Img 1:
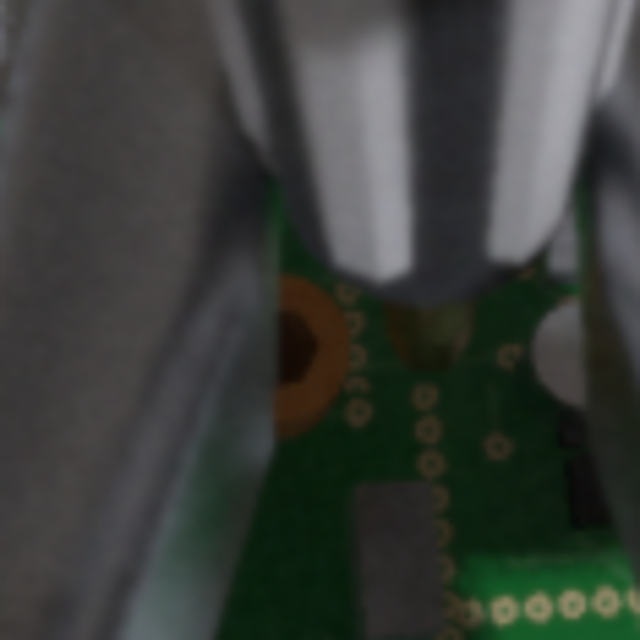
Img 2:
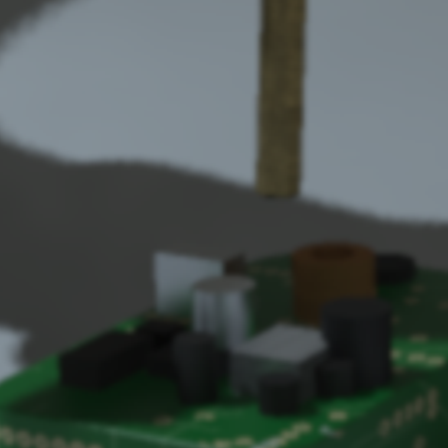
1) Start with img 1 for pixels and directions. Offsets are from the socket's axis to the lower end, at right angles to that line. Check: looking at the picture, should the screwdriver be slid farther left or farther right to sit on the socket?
Farther left
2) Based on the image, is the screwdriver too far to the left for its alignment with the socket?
No
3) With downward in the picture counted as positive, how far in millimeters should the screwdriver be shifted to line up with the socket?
-0.9 mm
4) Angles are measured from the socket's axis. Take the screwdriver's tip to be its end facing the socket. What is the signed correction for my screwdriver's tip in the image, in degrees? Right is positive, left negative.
-7°
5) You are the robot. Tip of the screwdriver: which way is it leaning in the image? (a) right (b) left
a
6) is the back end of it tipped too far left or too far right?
left
